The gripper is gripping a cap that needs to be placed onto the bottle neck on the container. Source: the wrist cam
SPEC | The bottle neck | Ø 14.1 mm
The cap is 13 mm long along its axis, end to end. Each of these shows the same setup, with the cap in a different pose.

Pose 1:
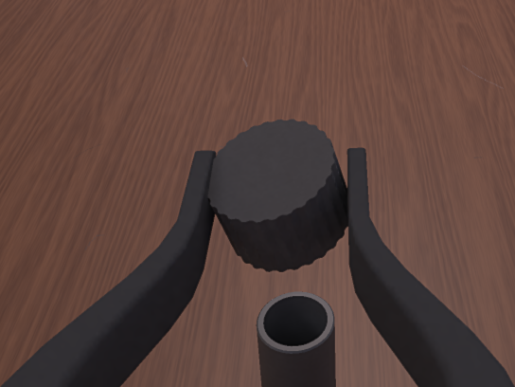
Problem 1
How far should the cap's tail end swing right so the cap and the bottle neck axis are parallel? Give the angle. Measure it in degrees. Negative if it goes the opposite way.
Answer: 13
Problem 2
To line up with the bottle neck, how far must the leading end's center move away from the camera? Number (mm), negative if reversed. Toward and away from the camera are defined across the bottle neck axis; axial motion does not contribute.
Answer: 0.3
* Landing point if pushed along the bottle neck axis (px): [296, 321]

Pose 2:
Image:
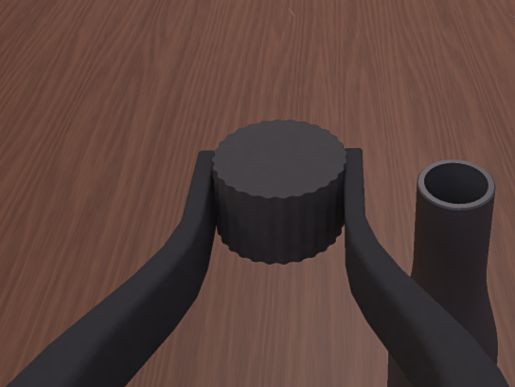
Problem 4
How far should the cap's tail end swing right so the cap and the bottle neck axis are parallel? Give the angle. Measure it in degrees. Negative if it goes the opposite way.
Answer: -2
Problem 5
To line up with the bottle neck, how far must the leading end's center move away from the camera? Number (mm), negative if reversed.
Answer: 12.8
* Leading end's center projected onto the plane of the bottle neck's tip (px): [281, 230]

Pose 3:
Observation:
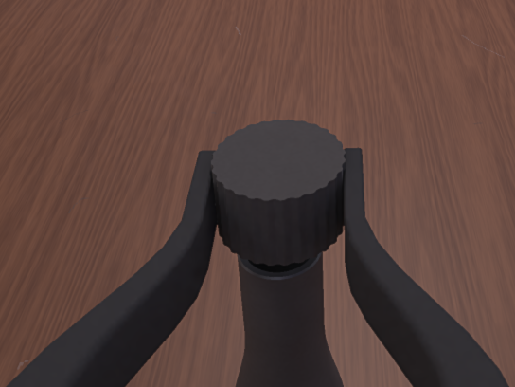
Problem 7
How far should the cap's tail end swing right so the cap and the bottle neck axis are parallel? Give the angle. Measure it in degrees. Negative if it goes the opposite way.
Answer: 0
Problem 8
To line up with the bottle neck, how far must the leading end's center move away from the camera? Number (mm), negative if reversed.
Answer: -0.4
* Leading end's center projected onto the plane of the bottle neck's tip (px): [283, 244]

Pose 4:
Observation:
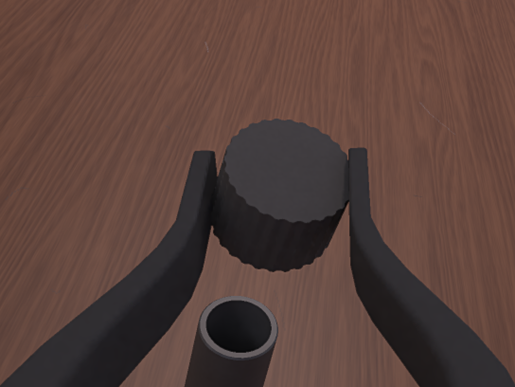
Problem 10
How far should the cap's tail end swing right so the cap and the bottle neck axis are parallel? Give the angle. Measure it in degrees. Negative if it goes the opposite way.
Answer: -4
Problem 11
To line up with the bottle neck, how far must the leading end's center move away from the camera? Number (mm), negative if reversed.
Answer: -2.1
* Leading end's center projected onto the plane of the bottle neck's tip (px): [246, 317]

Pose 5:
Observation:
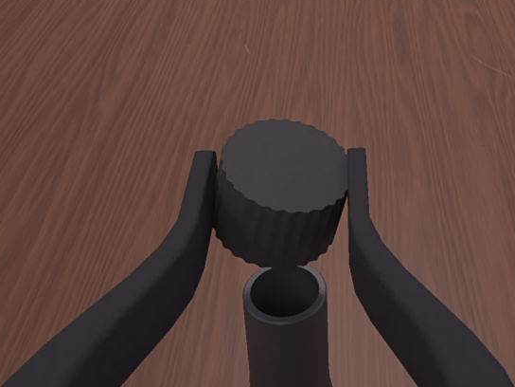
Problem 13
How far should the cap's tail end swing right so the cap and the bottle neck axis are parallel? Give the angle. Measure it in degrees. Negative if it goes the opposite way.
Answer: -12
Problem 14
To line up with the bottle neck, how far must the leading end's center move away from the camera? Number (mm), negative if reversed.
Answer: -3.9
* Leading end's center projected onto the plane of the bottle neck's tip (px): [277, 274]

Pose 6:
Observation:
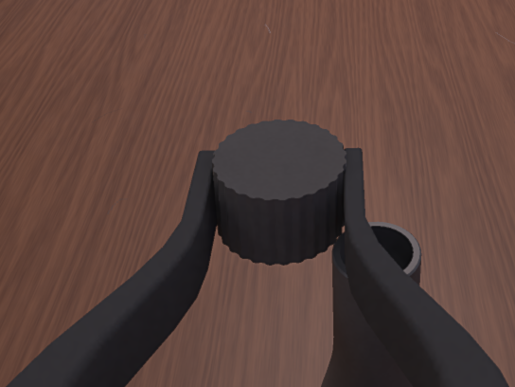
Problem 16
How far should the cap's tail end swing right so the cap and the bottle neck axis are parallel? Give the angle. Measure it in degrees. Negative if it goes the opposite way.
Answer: -1
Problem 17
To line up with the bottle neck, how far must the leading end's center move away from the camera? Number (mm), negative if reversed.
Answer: -7.3
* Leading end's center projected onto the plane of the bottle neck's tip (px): [281, 222]

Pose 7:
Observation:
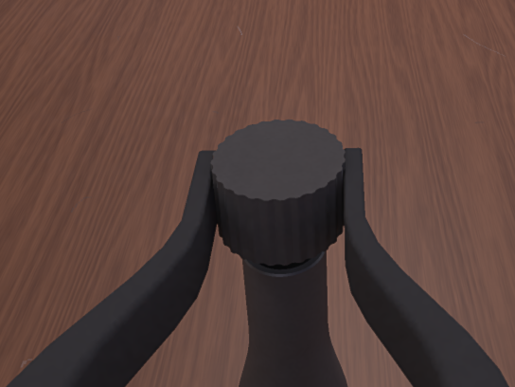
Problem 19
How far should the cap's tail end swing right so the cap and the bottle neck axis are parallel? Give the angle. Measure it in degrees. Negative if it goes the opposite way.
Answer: 0
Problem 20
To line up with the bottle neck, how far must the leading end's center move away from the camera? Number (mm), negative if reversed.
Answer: 0.0
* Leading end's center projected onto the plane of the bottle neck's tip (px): [283, 244]

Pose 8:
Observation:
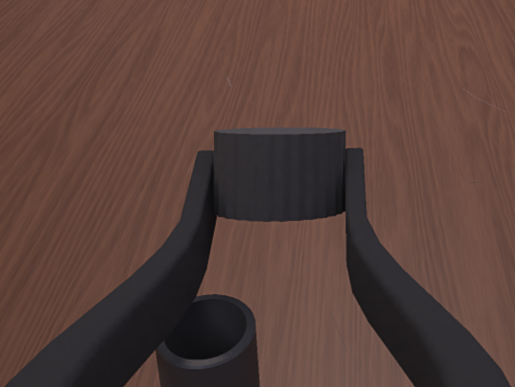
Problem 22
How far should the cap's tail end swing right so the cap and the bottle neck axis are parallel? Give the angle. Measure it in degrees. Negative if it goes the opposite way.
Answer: -5
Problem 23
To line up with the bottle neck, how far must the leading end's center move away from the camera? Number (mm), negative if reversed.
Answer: -15.5
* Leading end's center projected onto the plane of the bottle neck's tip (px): [281, 247]
